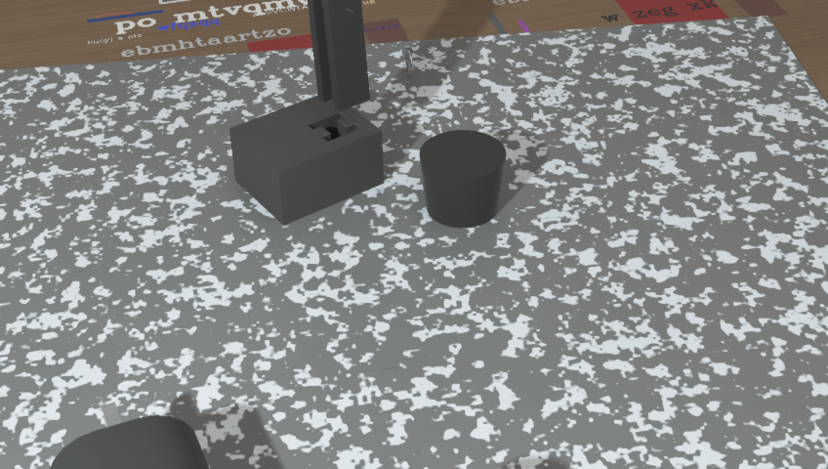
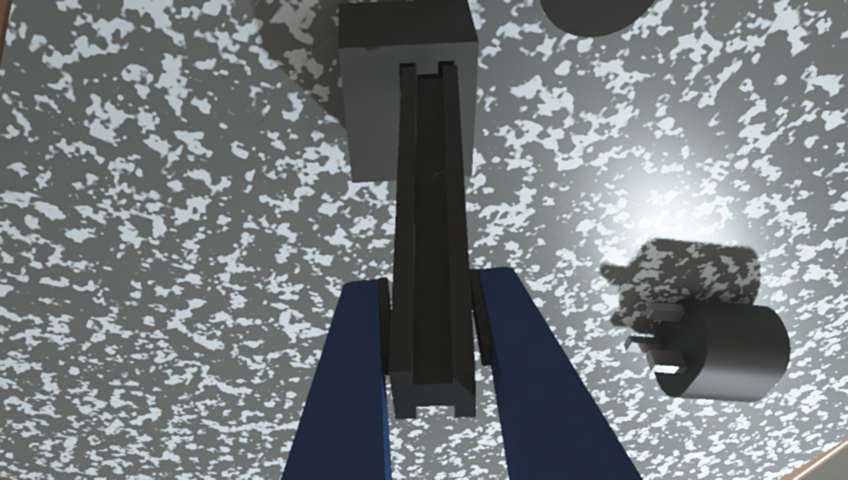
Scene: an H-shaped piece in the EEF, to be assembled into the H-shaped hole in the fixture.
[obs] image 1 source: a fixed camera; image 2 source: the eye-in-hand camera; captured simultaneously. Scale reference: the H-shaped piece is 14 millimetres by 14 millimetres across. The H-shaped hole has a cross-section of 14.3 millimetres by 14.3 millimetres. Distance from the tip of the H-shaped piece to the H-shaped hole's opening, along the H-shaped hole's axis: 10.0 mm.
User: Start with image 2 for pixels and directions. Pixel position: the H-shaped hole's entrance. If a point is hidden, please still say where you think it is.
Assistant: (426, 86)
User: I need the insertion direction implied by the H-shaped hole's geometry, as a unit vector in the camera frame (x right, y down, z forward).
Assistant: [-0.08, -0.70, 0.71]
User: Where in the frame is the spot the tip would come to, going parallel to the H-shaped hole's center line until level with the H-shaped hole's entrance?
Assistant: (427, 69)
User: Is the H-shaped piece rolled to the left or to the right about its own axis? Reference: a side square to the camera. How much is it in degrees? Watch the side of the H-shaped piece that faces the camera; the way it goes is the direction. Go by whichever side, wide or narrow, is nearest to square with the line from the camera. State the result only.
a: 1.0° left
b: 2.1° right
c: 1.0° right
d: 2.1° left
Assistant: d
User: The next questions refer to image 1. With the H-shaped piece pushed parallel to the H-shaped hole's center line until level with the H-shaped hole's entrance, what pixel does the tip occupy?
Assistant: (345, 121)
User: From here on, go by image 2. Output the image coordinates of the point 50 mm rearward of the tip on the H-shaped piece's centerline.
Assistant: (432, 223)
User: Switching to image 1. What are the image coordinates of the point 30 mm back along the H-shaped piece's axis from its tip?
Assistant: (336, 25)
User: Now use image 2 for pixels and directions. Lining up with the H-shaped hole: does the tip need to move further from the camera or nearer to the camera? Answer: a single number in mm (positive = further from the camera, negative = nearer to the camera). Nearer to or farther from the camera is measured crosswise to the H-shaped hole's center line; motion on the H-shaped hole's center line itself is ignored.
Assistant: 5.1
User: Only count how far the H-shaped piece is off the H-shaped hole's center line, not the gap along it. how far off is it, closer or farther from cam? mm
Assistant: closer, 5.1 mm
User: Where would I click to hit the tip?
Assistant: (430, 90)
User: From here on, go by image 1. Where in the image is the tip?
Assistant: (344, 99)
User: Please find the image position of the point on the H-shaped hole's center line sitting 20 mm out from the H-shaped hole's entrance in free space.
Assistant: (330, 80)
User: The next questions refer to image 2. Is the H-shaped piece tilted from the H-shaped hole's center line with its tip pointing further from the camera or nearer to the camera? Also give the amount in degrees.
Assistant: further, 1.0°
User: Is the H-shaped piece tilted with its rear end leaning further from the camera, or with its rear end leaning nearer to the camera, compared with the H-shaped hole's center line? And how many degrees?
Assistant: nearer, 1.0°
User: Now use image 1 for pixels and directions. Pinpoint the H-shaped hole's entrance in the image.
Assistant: (333, 125)
